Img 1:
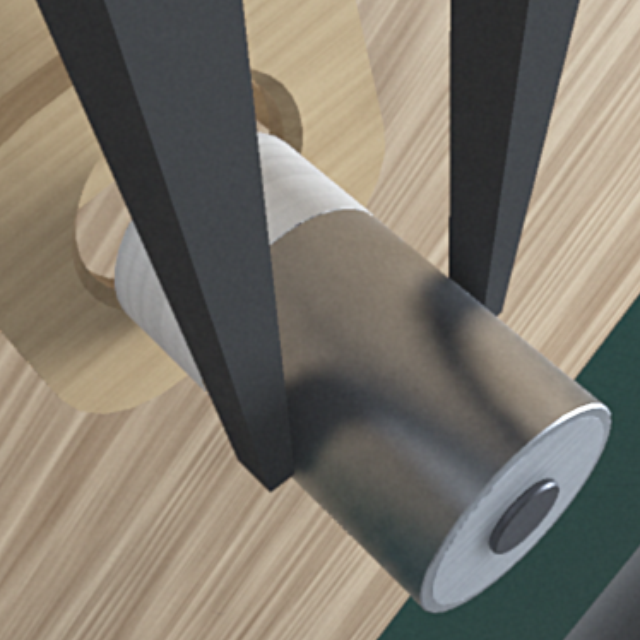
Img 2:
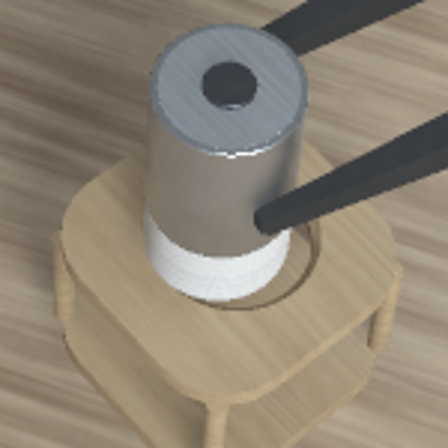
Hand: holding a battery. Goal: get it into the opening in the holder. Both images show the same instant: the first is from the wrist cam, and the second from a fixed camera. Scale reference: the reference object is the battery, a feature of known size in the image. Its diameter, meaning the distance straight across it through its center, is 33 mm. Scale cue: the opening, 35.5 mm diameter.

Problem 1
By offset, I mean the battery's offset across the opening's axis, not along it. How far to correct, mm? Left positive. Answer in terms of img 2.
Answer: -4 mm
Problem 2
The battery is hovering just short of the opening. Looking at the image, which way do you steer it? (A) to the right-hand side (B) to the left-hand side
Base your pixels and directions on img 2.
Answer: A
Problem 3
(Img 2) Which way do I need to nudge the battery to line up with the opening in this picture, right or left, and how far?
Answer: Right, 4 mm
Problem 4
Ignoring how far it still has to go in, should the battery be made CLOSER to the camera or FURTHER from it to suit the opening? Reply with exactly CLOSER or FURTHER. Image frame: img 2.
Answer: FURTHER
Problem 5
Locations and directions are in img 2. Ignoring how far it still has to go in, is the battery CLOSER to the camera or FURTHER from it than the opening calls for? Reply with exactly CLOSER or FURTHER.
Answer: CLOSER
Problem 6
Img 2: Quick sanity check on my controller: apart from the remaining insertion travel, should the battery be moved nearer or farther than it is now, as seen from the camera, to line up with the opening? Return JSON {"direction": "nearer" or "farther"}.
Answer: {"direction": "farther"}
